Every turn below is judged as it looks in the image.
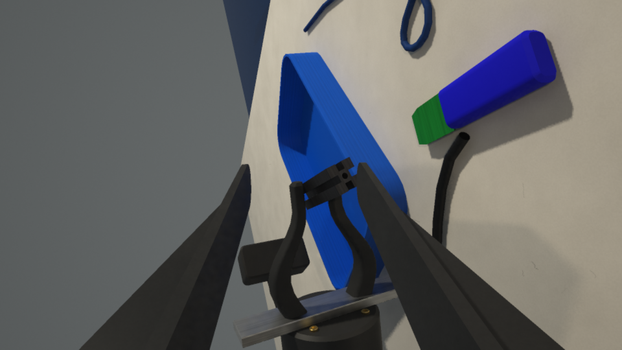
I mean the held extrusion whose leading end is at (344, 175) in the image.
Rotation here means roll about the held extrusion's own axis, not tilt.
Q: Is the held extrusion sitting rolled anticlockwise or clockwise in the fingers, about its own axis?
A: anticlockwise
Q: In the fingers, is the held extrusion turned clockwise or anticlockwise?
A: anticlockwise
